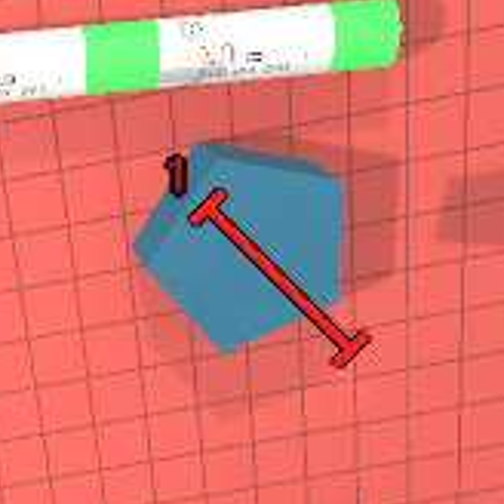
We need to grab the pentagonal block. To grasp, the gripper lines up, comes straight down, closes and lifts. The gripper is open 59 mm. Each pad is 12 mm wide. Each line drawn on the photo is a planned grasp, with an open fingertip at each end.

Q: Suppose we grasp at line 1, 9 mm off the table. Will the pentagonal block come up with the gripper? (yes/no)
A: no
